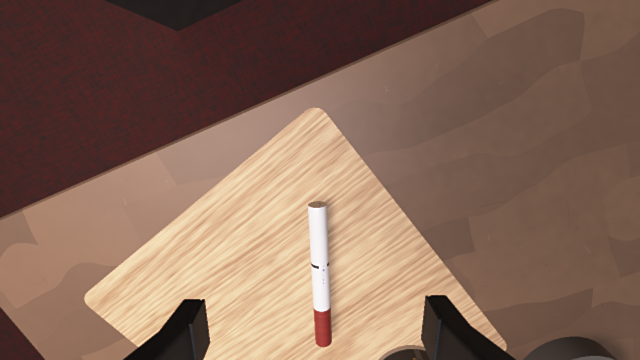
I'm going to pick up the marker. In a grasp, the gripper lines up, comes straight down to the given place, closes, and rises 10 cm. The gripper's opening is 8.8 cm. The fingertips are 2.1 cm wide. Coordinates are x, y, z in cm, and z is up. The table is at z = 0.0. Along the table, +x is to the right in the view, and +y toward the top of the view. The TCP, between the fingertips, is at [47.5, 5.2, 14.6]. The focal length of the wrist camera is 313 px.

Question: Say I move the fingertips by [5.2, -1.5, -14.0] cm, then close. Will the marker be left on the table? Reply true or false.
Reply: true

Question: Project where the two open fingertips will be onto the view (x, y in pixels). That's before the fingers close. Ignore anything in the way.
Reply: [323, 217] and [426, 216]

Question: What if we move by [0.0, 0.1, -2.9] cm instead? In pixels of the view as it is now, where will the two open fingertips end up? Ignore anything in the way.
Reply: [226, 278] and [403, 276]

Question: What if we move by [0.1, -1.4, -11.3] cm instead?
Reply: [259, 230] and [373, 229]

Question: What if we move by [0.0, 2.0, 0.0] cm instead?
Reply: [202, 279] and [427, 275]

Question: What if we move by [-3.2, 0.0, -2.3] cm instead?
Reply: [155, 287] and [340, 284]

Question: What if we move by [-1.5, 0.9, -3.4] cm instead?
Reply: [197, 258] and [371, 256]
